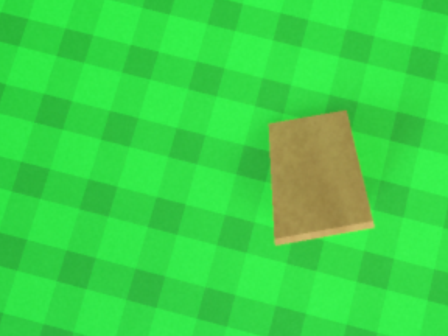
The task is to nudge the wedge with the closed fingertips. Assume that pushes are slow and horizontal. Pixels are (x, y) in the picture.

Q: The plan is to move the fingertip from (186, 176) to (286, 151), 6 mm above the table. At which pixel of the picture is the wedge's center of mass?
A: (318, 184)

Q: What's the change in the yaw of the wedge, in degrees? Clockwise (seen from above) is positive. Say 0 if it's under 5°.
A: 26
